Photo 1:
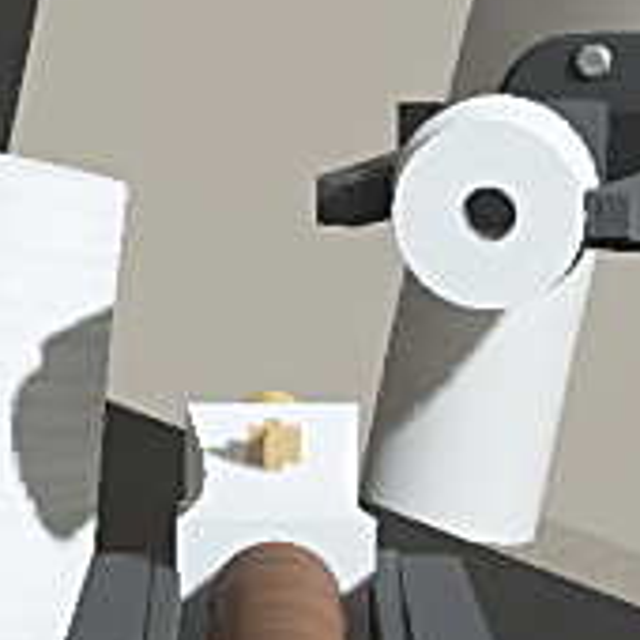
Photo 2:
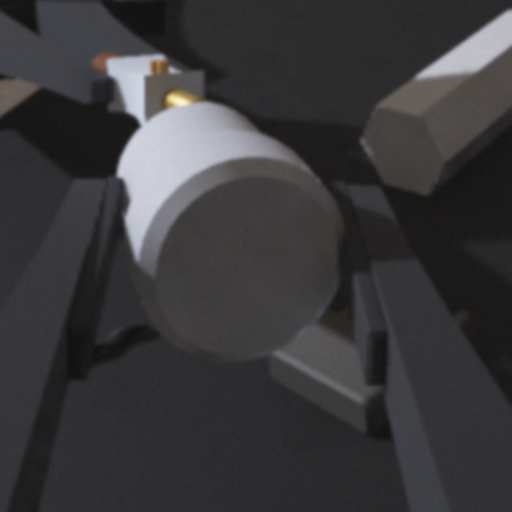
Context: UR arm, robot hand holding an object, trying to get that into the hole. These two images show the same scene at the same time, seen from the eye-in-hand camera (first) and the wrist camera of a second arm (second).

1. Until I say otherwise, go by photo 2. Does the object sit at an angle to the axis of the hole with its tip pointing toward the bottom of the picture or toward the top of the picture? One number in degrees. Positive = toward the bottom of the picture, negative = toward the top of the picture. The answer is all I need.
-7
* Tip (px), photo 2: (199, 113)
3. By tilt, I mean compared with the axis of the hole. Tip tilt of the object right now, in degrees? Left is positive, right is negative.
-9°
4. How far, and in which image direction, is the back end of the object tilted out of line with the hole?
9° to the left
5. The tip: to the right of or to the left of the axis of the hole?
Right
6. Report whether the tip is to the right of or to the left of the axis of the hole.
Right
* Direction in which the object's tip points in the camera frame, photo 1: [-0.01, -0.15, 0.99]
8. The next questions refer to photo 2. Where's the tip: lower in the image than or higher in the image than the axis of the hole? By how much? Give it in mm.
11.1 mm lower
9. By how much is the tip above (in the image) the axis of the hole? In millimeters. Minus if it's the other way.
-11.1
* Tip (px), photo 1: (269, 422)
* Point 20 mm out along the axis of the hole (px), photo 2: (161, 124)
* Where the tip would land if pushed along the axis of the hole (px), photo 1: (347, 318)
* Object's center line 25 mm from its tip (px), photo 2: (150, 90)
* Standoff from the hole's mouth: 55.5 mm
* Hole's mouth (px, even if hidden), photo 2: (194, 178)
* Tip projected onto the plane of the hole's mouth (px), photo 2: (300, 253)
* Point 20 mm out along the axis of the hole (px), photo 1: (480, 234)
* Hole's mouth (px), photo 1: (488, 214)
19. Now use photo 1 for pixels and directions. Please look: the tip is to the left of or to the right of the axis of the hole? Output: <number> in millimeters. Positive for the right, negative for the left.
-13.8
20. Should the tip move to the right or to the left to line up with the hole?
Right
